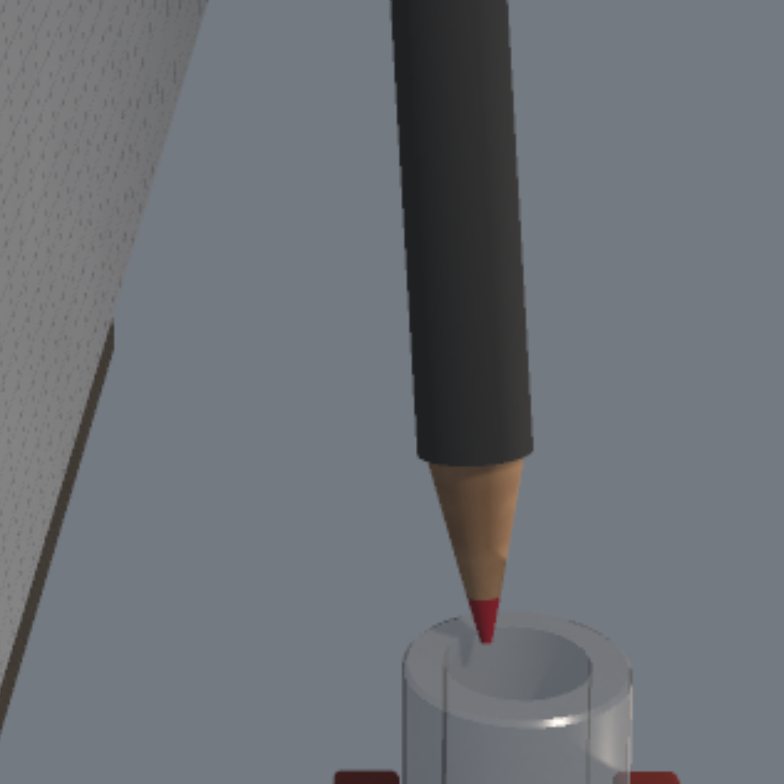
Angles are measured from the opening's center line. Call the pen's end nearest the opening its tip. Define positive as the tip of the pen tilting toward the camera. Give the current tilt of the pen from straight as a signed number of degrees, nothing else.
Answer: 6
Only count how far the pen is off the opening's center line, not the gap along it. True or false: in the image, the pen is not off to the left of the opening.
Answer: False
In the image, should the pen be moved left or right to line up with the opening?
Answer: Right
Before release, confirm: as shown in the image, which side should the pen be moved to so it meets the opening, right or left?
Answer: Right
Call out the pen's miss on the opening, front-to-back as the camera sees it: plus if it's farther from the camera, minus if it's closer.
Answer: +2.8 mm
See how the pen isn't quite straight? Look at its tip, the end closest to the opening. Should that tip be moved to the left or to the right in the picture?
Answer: Left
